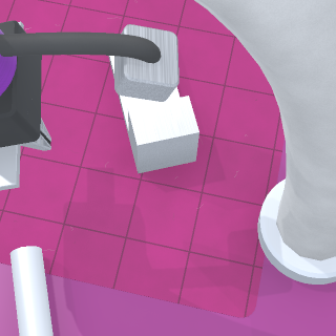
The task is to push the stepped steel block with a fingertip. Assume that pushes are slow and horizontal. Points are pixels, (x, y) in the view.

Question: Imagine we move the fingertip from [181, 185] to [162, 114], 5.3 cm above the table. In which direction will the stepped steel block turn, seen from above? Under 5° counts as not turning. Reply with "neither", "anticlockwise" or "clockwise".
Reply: neither
